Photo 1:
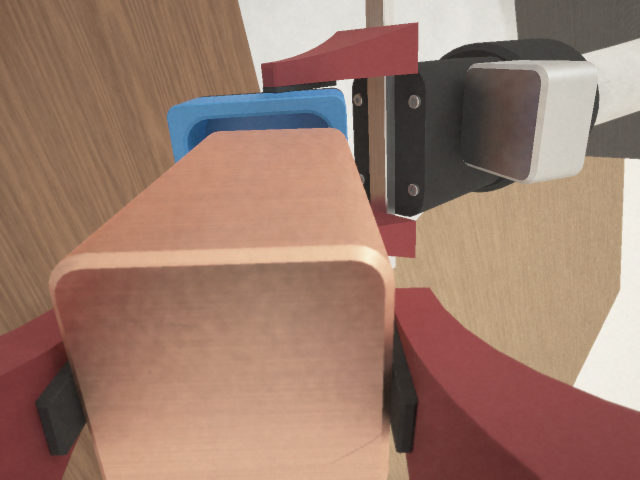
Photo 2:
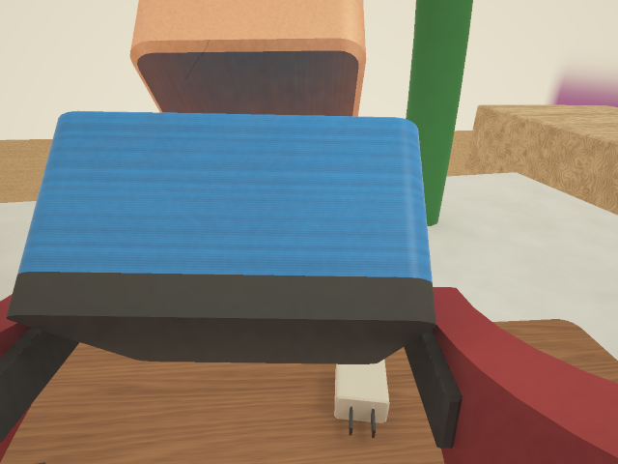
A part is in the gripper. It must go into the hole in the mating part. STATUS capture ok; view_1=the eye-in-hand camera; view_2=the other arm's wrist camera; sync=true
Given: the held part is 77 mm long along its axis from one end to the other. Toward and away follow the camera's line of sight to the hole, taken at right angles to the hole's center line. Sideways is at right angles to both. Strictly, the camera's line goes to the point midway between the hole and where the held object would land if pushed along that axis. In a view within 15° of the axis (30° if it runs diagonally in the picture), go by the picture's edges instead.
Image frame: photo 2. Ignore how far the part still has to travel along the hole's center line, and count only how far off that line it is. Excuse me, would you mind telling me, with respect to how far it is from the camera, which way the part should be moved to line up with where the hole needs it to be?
Farther from the camera
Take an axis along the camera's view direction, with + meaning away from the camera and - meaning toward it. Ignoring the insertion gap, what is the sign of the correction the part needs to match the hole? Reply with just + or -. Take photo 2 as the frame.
+
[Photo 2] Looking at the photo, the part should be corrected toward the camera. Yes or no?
No
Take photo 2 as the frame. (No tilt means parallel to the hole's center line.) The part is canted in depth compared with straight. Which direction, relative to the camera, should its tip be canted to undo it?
Toward the camera
